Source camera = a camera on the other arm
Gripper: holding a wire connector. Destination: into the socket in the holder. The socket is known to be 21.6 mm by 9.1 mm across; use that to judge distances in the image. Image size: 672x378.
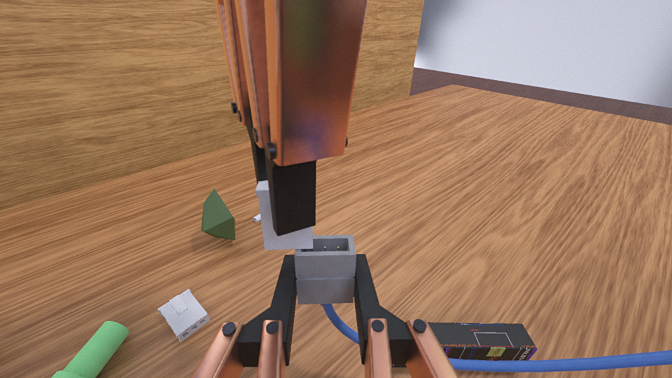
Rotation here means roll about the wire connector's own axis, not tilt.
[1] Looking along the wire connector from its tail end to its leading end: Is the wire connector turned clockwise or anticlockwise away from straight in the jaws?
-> Clockwise
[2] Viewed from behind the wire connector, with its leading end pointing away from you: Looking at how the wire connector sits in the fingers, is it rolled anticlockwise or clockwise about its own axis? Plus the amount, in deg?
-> Clockwise, 23°
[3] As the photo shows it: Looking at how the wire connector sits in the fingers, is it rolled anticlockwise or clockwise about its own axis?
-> Clockwise
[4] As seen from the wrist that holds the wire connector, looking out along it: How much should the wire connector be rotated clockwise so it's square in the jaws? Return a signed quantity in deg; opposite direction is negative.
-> -23
